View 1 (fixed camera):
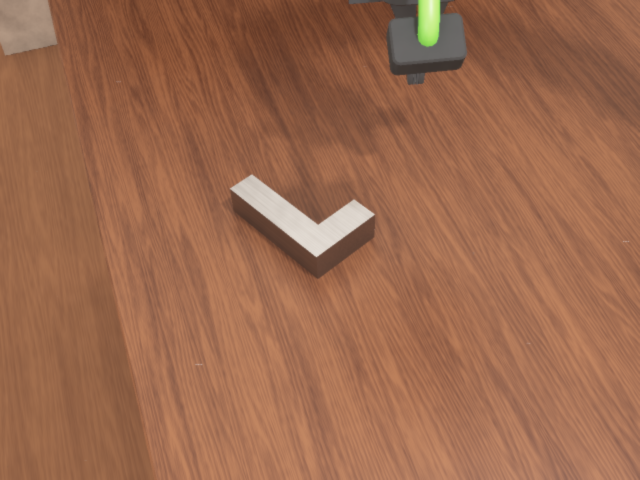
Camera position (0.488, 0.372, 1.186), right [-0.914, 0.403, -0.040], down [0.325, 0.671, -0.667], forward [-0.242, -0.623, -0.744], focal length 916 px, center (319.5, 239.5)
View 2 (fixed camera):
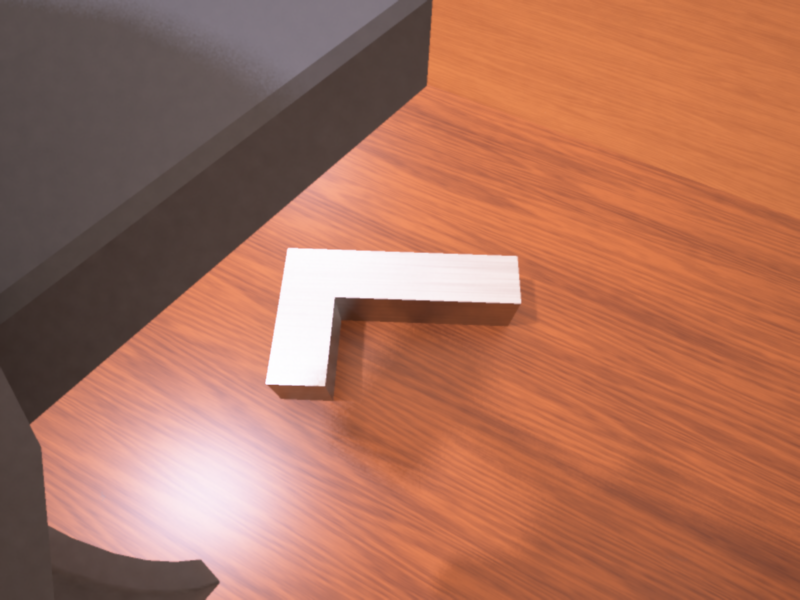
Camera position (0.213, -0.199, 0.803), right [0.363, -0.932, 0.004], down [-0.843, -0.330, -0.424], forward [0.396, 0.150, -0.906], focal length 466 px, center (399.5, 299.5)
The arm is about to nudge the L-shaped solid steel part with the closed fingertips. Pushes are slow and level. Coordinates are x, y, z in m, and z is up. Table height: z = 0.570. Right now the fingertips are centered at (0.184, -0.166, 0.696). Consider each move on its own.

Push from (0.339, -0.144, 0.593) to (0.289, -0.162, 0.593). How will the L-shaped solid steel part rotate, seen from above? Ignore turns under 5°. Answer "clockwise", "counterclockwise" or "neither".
clockwise

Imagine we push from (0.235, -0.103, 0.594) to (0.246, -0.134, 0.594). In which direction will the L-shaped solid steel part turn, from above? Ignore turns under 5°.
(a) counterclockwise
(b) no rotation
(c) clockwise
a

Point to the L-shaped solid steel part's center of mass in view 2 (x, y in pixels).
(376, 304)

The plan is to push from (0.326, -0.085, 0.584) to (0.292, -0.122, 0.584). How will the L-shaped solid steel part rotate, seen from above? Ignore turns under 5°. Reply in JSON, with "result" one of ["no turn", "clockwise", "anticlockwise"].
{"result": "anticlockwise"}

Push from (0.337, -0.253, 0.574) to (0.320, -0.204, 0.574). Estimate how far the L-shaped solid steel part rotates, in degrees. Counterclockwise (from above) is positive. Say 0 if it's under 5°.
0

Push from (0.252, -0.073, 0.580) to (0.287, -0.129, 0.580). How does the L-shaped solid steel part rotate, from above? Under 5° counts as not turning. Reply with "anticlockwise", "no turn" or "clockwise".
no turn
